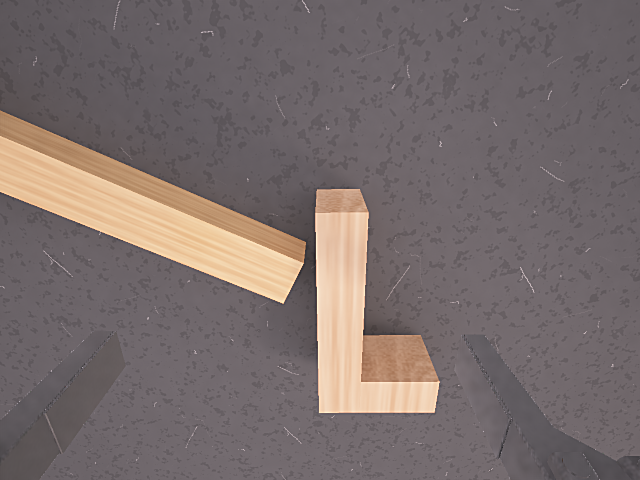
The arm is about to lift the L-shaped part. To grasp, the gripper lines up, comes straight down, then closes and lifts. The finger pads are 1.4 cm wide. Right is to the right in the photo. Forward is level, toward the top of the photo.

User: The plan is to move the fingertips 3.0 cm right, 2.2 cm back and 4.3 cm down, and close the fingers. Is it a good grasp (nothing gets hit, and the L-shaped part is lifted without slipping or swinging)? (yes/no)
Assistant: yes

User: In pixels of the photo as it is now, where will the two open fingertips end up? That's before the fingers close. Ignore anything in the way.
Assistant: [246, 323] and [481, 325]

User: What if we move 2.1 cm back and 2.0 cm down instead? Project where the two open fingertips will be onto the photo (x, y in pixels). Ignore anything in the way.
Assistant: [159, 357] and [431, 359]

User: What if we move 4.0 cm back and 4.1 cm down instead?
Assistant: [186, 357] and [413, 359]

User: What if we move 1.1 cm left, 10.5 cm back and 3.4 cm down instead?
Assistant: [179, 463] and [382, 466]

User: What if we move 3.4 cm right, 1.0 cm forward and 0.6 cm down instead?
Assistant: [229, 312] and [561, 315]

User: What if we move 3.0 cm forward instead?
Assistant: [97, 263] and [474, 267]

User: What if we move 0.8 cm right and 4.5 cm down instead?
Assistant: [194, 278] and [439, 281]
